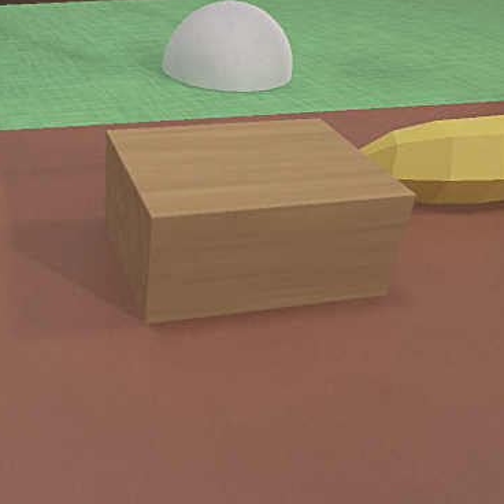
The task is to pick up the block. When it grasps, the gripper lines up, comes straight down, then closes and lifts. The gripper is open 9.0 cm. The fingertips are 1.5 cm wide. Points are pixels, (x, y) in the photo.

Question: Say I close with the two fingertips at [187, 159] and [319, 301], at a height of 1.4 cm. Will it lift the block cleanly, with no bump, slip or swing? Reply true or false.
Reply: true
